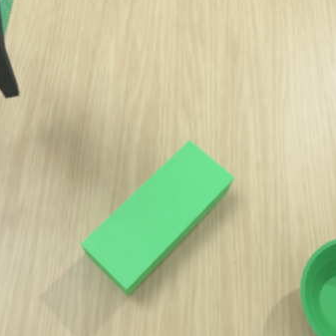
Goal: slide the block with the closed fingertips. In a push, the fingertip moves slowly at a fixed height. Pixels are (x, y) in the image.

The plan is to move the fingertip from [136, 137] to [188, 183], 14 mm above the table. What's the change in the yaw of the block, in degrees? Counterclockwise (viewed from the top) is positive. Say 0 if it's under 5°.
-20
